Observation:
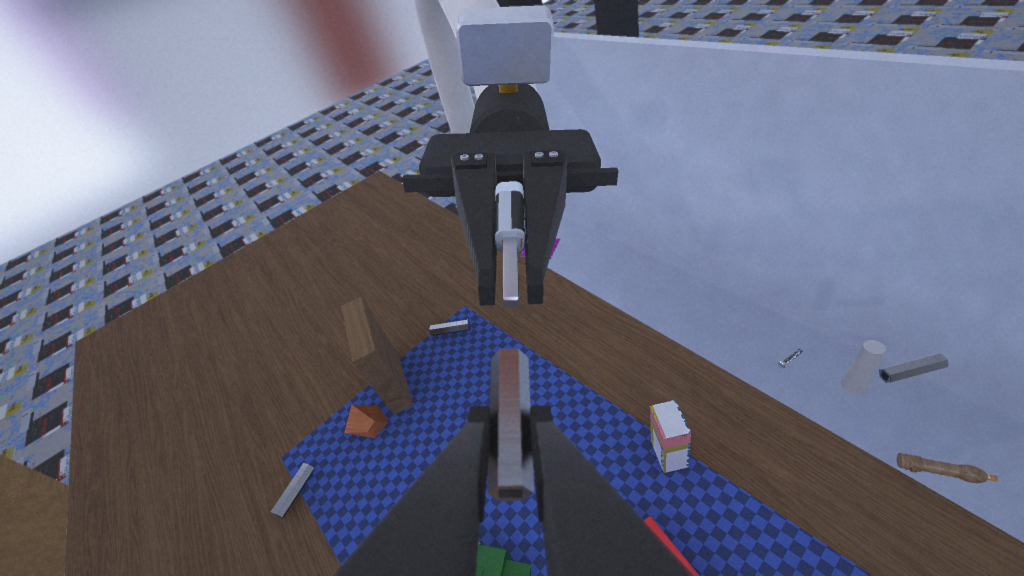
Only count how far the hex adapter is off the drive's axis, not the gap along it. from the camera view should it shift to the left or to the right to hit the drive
to the right

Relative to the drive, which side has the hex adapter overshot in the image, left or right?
Left

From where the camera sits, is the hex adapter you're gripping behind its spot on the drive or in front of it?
In front
